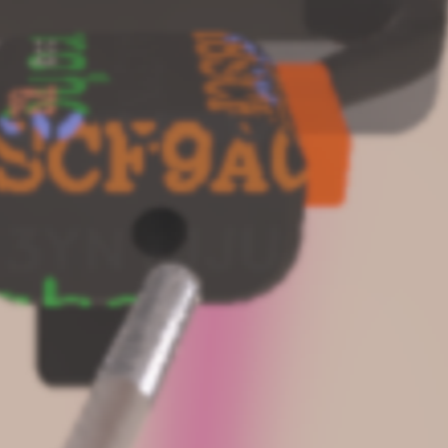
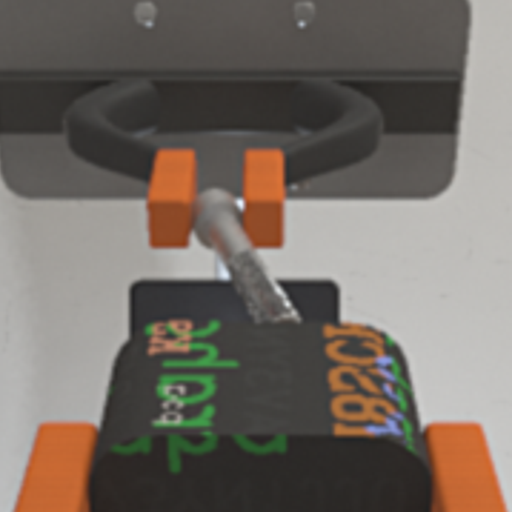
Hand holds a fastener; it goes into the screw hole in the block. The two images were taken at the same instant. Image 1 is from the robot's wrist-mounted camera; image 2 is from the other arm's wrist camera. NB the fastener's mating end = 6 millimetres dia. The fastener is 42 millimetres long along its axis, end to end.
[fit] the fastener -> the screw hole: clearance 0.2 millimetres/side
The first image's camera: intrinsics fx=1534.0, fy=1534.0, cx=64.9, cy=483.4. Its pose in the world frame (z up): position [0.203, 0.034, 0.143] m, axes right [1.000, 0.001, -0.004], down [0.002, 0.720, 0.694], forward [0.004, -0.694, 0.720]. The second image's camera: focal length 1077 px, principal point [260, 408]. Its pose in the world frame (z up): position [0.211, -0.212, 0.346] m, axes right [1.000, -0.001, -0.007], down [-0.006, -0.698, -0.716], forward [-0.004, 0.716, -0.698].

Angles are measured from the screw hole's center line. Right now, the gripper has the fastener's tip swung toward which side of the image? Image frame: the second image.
Right

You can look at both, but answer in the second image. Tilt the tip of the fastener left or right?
Left

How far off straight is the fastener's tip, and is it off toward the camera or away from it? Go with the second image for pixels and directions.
3°, away from the camera

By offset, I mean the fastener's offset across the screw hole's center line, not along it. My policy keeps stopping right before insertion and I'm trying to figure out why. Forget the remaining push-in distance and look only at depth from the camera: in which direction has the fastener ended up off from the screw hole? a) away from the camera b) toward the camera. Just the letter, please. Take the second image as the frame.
a

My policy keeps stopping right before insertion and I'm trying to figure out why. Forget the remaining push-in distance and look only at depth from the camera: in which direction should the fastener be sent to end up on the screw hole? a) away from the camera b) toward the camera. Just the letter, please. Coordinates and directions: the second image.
b
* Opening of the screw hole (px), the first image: [159, 232]
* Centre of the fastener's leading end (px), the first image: [173, 289]
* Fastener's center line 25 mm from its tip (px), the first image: [109, 425]
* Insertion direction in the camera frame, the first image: [0.00, -0.59, 0.81]
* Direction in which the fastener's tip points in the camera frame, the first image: [0.29, -0.59, 0.75]
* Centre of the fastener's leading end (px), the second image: [284, 332]
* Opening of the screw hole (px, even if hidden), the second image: [282, 382]
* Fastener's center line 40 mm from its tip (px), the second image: [214, 216]
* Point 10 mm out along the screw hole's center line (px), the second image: [281, 344]
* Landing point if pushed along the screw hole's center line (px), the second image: [286, 392]
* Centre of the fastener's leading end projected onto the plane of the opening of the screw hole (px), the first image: [164, 219]

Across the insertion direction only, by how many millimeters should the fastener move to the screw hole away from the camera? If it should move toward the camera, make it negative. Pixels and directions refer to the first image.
+1.5 mm

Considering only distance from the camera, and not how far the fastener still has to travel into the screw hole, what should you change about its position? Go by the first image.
Move it farther from the camera
